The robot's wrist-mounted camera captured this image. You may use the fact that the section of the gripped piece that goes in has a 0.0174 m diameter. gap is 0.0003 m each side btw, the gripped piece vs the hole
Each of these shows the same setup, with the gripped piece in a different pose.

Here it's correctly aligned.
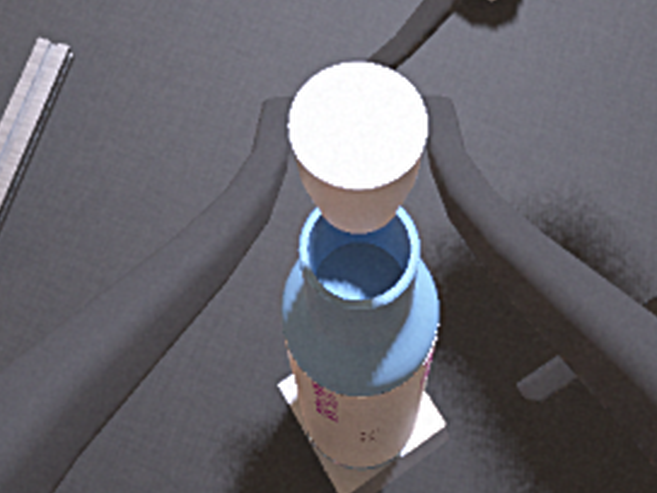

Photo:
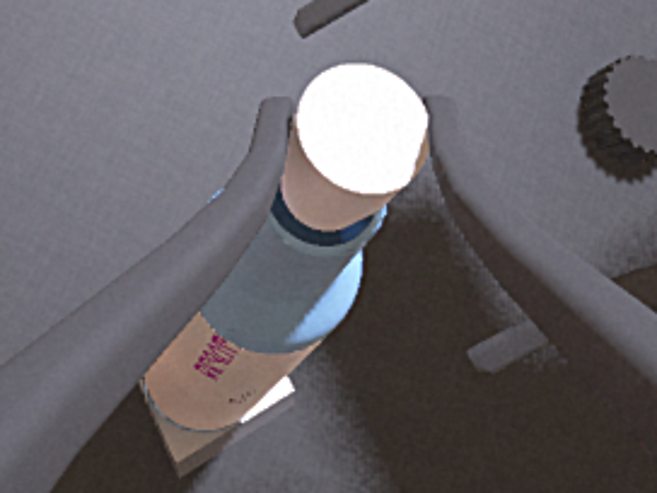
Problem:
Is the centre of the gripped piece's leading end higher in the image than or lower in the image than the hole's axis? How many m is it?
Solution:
0.0000 m
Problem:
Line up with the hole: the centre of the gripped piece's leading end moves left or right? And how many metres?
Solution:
0.0003 m left
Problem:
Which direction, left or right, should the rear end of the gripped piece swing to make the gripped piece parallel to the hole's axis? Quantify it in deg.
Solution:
0.0°
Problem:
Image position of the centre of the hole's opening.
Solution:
(322, 187)

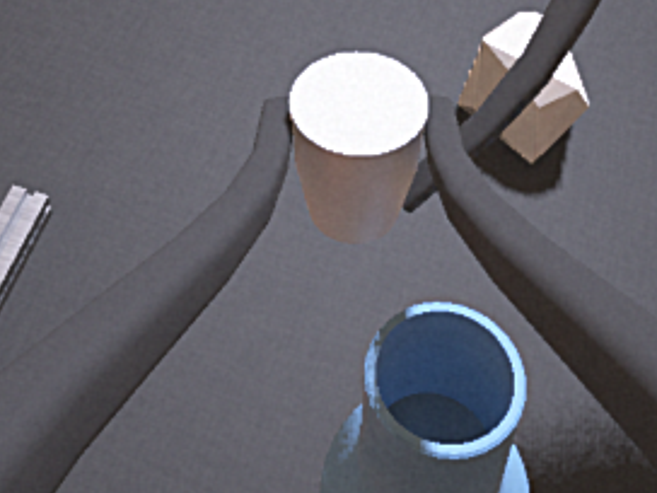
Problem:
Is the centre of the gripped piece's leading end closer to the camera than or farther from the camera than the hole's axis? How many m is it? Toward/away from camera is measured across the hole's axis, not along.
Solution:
0.0231 m farther
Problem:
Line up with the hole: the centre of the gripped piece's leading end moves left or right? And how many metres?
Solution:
0.0149 m right
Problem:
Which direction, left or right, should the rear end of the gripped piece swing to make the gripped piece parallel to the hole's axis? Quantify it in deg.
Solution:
0.0°
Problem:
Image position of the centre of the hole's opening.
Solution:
(445, 373)

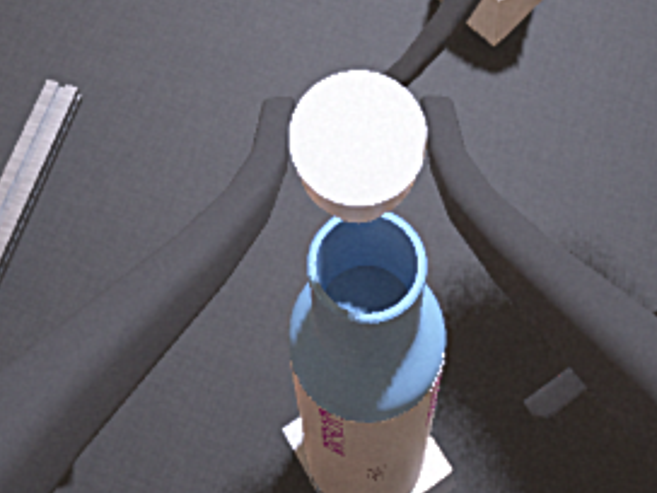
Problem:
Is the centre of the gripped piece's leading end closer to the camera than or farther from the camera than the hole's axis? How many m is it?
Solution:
0.0014 m farther
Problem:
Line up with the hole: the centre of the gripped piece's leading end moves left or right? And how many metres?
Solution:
0.0016 m right
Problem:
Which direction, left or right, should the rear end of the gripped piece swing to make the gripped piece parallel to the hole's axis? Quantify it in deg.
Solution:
0.7° left
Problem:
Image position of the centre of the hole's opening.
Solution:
(366, 262)

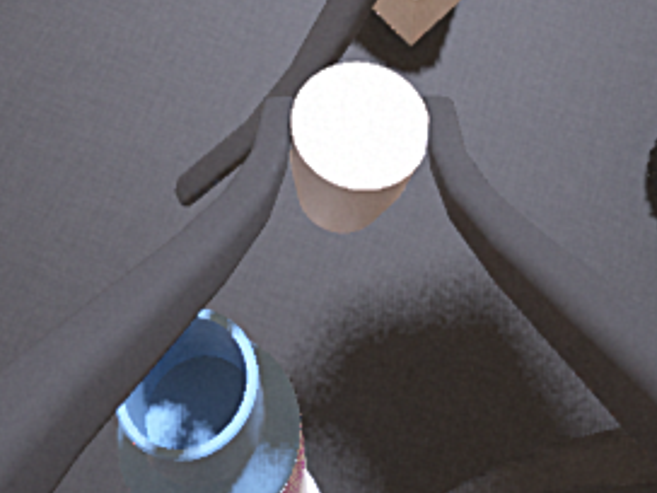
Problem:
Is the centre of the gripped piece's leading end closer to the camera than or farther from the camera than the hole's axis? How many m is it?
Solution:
0.0196 m farther
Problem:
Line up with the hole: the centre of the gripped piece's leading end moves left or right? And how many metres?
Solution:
0.0273 m left
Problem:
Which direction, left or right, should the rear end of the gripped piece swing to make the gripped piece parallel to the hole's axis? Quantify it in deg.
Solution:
5.9° left
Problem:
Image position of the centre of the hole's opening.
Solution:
(185, 380)

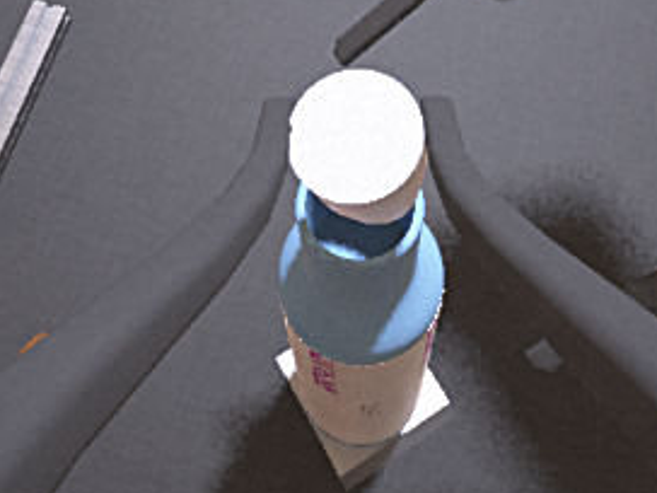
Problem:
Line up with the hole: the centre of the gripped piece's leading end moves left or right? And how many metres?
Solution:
0.0028 m left
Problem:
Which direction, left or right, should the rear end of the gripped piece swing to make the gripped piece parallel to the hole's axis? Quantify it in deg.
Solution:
8.6° right
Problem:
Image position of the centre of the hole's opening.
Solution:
(359, 204)
